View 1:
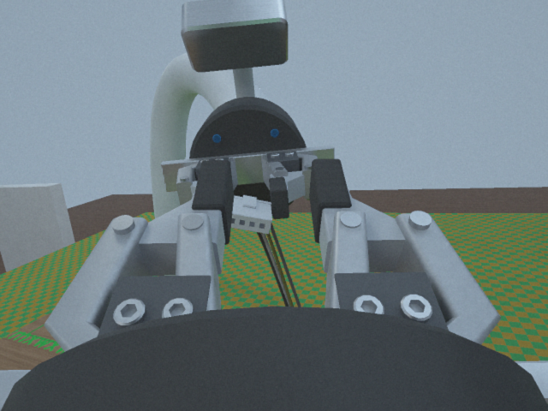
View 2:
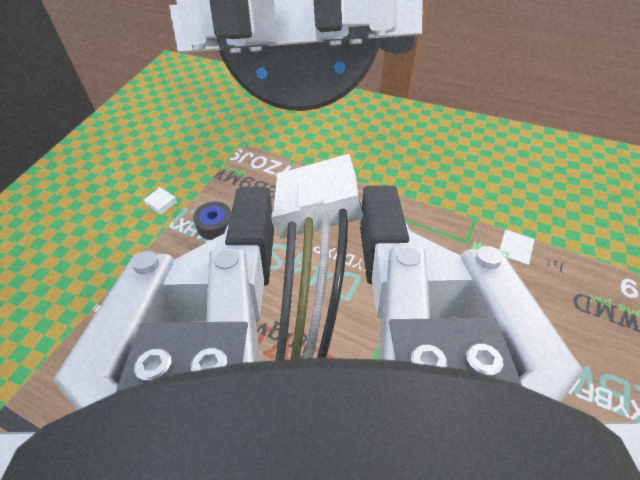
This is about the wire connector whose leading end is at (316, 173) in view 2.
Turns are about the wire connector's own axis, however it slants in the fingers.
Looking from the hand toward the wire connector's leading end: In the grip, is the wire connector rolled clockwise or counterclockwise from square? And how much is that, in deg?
17° counterclockwise
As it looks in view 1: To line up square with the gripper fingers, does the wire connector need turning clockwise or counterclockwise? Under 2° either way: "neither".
counterclockwise
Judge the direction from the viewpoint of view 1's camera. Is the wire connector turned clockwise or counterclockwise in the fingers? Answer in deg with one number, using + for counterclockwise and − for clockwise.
-17
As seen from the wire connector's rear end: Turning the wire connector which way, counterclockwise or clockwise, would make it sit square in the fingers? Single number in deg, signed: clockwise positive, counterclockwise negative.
17
